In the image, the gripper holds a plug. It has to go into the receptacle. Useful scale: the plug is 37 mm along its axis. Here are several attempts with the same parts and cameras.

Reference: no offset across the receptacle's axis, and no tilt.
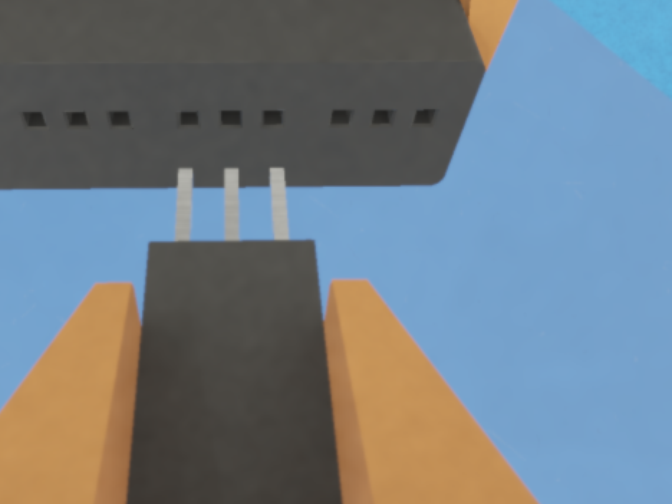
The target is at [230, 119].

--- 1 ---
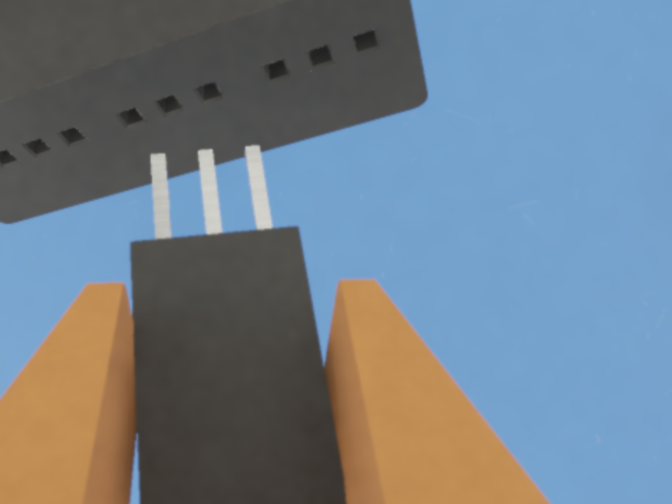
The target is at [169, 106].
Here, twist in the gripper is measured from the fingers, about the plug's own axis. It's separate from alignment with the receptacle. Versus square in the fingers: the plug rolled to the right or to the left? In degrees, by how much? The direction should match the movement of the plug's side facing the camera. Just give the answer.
0°
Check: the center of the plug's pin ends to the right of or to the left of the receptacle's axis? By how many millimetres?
4.1 mm right
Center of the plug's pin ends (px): [205, 154]

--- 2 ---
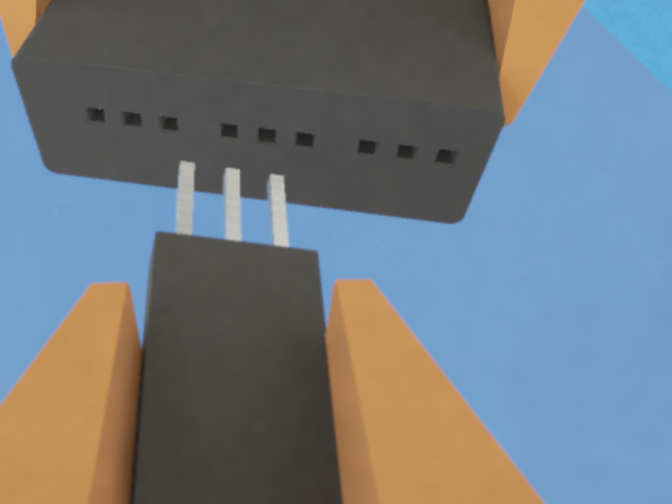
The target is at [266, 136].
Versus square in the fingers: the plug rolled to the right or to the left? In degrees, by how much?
13° right
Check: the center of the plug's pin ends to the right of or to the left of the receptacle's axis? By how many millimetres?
3.2 mm left
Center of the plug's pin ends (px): [231, 173]

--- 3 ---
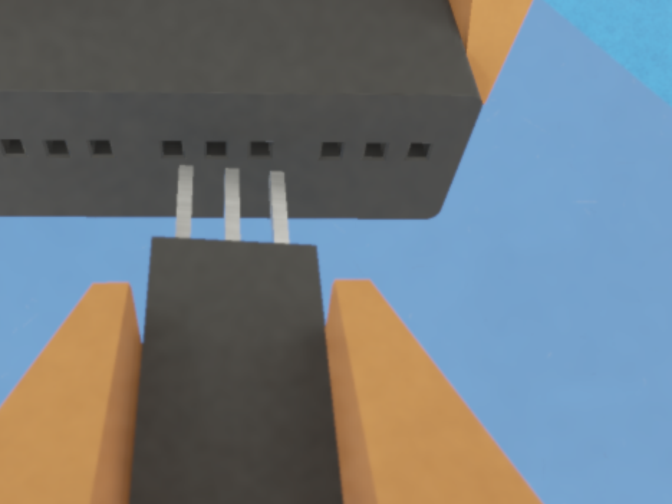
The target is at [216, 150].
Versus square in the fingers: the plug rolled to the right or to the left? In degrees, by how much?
6° right
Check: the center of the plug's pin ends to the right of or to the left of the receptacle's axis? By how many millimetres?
1.8 mm right
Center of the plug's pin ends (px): [231, 173]

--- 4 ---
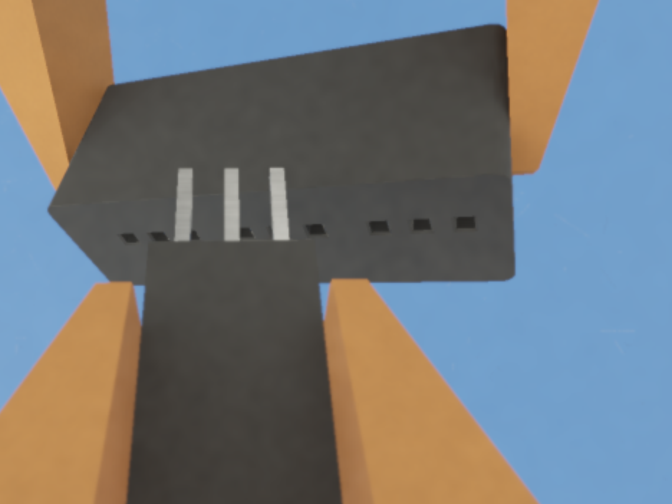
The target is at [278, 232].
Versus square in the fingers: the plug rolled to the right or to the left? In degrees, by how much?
0°
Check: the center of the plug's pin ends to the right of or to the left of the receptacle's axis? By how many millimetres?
7.4 mm left
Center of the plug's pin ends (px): [231, 173]

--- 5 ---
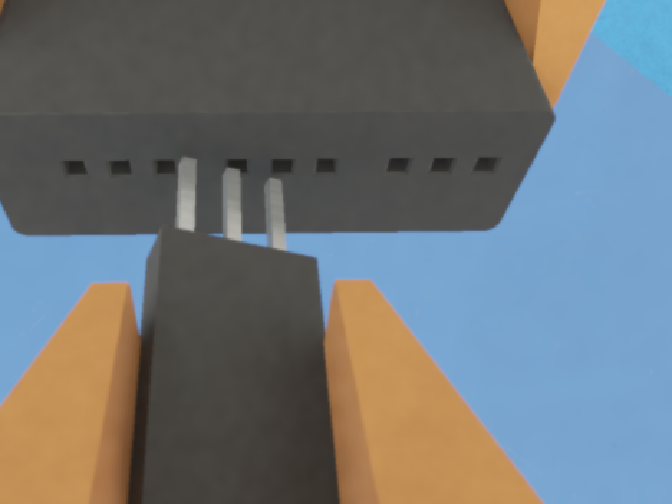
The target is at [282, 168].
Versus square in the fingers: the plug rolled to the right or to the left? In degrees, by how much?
21° right
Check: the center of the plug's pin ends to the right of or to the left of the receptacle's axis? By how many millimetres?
5.8 mm left
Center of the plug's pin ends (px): [231, 173]

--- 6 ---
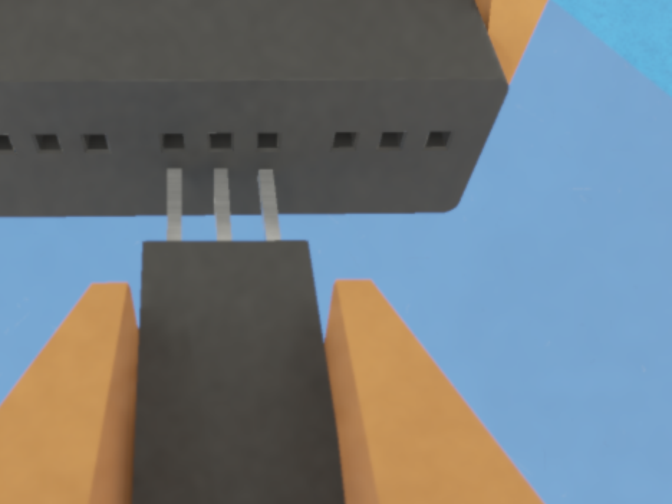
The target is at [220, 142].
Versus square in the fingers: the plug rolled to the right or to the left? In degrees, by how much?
4° right
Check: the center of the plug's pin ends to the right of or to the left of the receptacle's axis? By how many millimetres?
0.1 mm left
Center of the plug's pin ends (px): [220, 173]

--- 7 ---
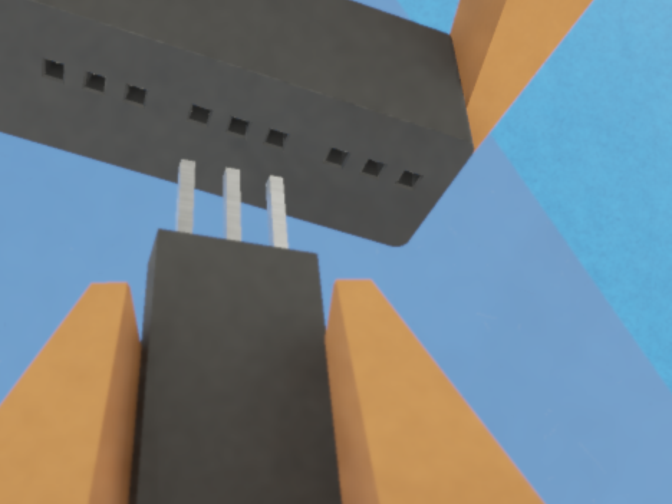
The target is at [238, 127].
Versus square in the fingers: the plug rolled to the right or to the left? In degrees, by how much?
16° right
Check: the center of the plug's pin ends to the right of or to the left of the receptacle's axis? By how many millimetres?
0.3 mm right
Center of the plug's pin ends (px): [231, 173]
